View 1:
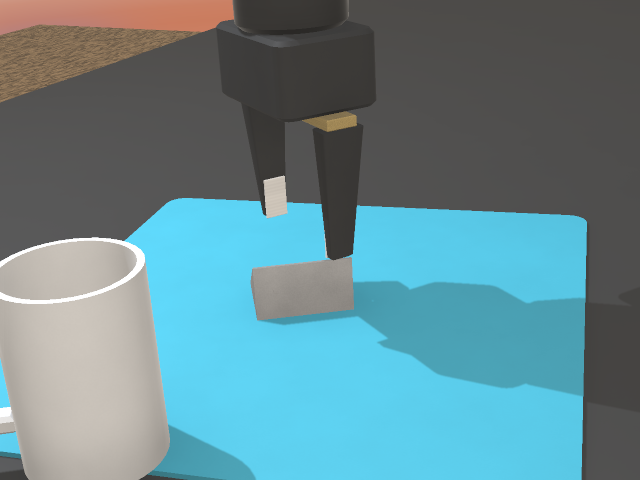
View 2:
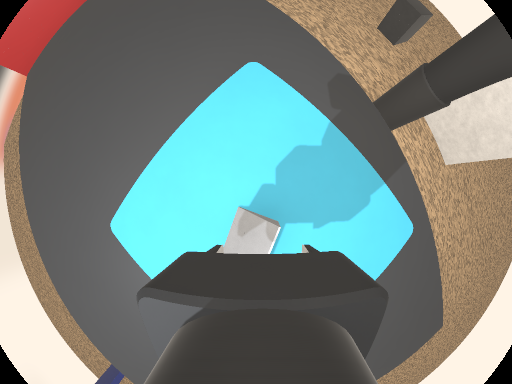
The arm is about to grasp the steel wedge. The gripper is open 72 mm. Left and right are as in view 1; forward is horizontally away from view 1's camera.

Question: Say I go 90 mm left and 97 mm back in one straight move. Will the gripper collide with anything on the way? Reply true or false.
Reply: true
